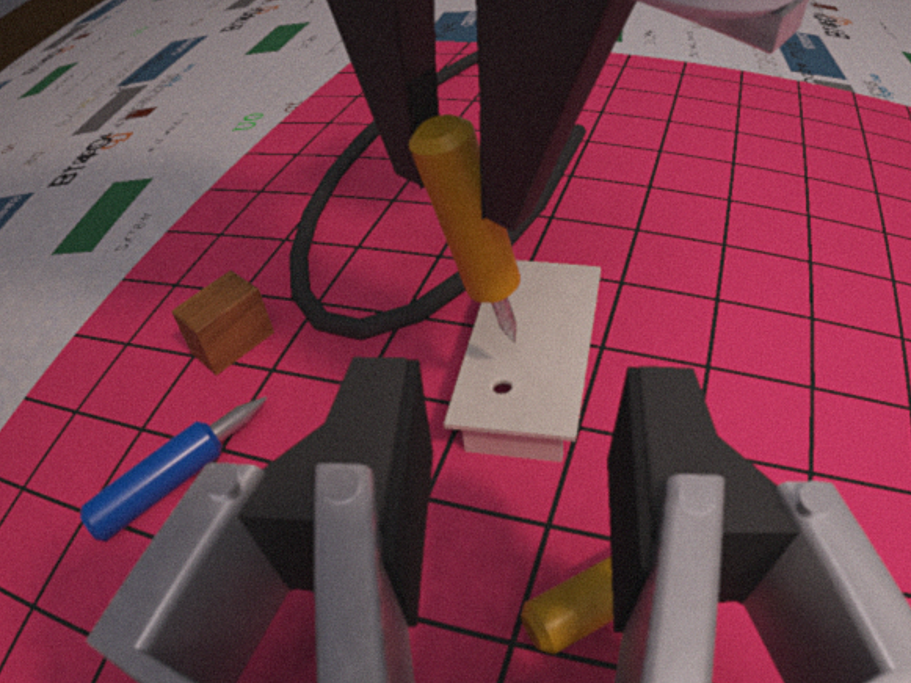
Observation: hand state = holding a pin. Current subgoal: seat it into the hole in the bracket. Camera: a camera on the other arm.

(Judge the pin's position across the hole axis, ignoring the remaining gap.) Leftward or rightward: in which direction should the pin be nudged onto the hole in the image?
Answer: Leftward

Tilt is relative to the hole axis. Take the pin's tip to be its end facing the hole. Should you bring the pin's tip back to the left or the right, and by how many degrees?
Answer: The left, 11°

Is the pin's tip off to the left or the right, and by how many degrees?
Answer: The right, 11°

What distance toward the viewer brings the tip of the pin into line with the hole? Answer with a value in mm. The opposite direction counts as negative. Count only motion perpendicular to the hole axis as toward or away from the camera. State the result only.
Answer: +3

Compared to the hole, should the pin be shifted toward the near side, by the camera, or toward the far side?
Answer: Toward the near side, 3 mm.

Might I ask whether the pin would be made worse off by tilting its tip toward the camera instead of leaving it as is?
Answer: No

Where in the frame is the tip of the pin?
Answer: [514, 341]

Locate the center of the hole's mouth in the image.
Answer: [501, 386]

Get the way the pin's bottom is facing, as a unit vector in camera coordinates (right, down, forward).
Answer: [0.19, 0.53, 0.83]

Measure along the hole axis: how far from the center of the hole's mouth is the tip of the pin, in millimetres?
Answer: 12 mm

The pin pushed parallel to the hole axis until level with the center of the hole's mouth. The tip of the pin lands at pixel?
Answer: [516, 375]

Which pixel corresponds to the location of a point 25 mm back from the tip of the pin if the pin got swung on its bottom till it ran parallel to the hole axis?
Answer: [509, 258]

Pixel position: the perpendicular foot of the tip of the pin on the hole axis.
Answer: [499, 352]
